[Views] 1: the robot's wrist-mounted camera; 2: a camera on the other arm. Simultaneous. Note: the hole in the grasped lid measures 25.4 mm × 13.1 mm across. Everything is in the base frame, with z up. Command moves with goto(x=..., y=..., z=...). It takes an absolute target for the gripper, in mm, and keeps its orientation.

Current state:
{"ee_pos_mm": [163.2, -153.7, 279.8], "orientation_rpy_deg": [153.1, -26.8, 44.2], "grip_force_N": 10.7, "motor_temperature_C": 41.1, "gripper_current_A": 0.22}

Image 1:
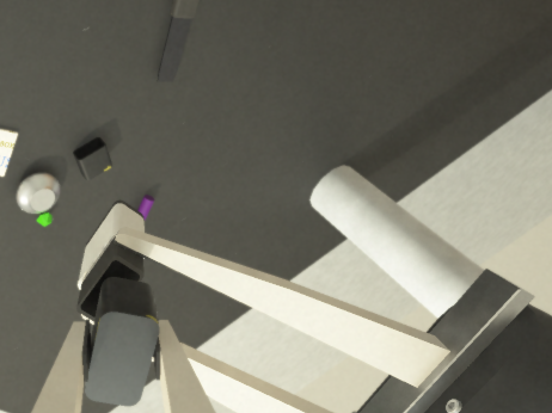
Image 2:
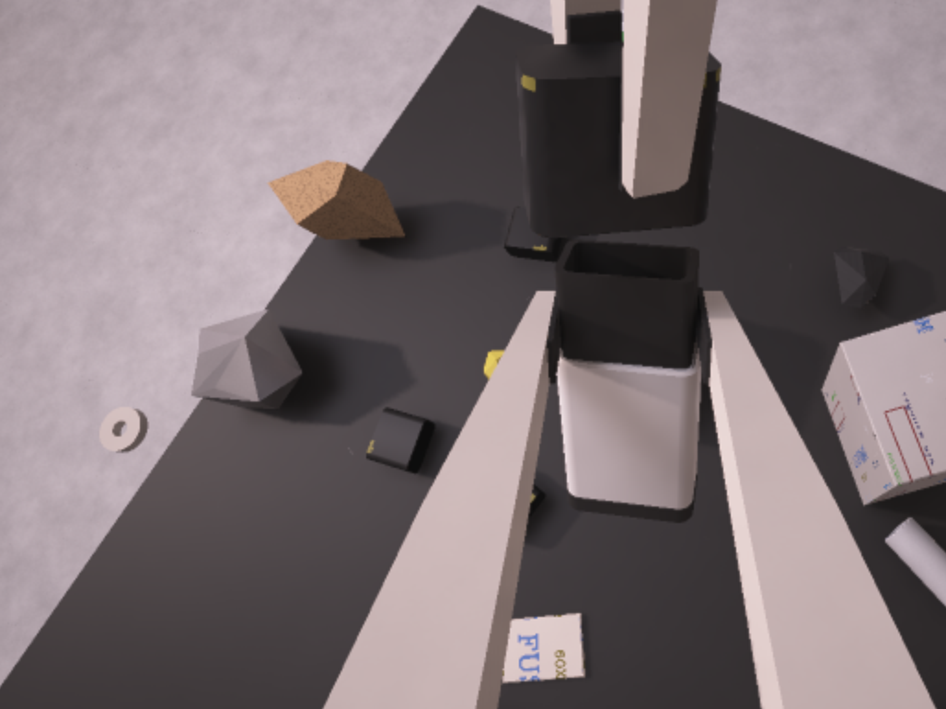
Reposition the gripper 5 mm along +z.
goto(x=163.2, y=-153.7, z=284.8)
